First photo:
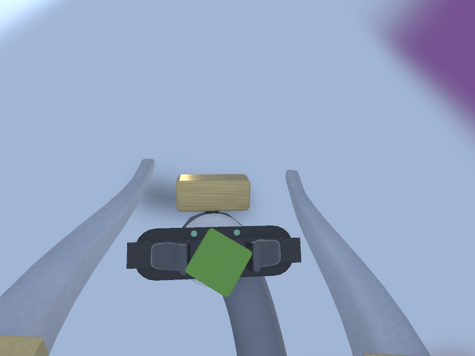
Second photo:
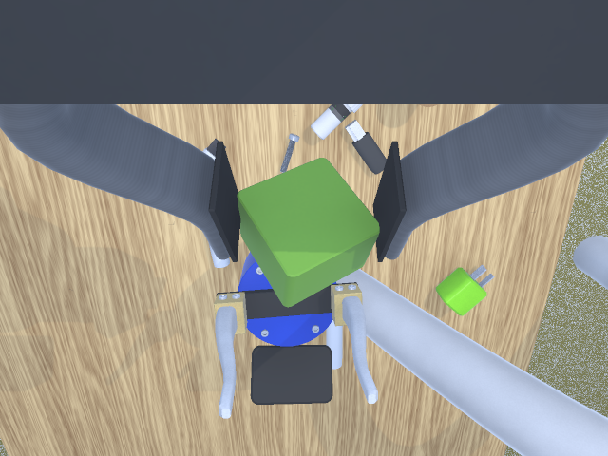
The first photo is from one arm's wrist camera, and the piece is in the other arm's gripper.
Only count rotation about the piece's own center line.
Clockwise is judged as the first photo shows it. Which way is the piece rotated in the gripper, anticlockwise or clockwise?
Clockwise
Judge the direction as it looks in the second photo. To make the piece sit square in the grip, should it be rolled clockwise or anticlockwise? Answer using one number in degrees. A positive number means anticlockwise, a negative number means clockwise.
-32
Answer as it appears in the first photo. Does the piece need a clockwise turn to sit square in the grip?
No
